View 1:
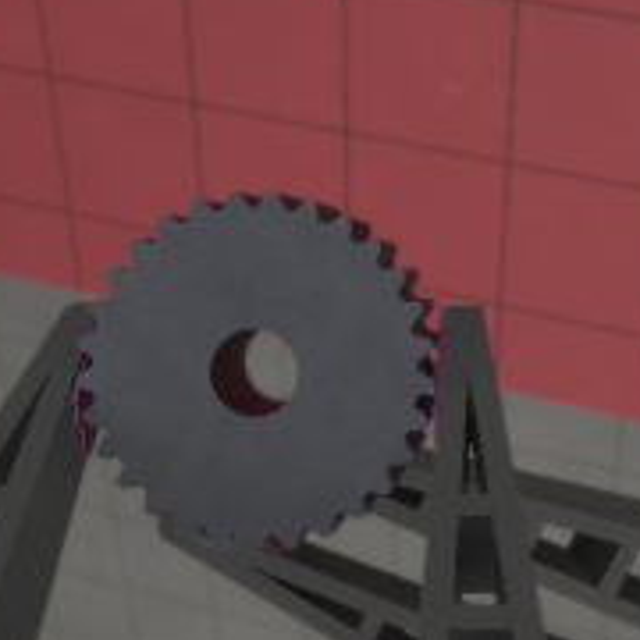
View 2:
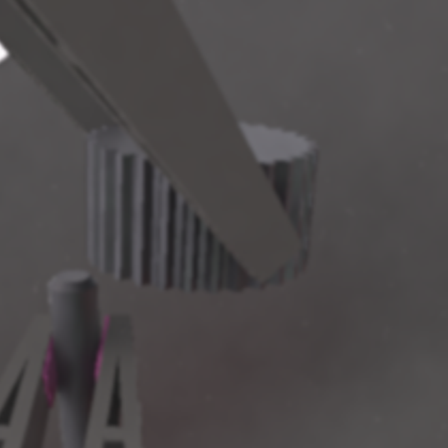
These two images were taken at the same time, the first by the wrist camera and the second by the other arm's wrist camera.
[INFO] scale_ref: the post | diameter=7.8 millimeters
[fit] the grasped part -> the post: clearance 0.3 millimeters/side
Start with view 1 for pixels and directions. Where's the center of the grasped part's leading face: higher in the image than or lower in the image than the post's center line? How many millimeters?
18 mm higher
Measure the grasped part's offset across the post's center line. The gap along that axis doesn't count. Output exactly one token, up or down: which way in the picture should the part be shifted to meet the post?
down
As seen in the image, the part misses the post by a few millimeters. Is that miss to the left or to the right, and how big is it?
To the right, 8 mm
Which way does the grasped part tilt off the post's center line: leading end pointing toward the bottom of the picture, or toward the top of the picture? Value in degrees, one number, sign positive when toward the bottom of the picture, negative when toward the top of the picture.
+4
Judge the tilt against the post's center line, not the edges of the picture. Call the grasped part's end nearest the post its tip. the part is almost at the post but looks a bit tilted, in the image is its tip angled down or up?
its tip is angled down.
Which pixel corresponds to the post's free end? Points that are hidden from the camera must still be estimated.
(218, 518)
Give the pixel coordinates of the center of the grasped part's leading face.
(284, 361)
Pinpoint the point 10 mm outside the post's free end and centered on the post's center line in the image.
(197, 540)
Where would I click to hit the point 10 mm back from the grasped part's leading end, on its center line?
(268, 367)
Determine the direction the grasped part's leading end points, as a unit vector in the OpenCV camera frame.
[0.09, -0.07, 0.99]
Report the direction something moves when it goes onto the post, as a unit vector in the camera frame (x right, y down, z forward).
[0.09, -0.14, 0.99]
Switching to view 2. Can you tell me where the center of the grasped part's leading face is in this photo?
(197, 255)
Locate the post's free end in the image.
(72, 276)
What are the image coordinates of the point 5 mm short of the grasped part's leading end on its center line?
(198, 224)
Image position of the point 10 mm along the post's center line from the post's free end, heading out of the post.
(67, 214)
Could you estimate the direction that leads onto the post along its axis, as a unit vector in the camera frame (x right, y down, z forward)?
[0.02, 0.90, 0.43]
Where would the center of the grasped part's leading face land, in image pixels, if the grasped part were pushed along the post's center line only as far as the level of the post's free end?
(197, 274)
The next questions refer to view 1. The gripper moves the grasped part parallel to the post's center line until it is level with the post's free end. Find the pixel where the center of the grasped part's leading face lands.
(289, 357)
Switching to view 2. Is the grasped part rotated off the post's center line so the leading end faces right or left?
left
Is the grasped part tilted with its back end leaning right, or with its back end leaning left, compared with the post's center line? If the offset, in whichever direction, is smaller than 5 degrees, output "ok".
ok
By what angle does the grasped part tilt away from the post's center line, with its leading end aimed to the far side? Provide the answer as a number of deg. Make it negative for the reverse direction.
-1
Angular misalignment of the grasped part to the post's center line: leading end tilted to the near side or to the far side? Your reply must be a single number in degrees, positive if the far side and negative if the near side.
-1
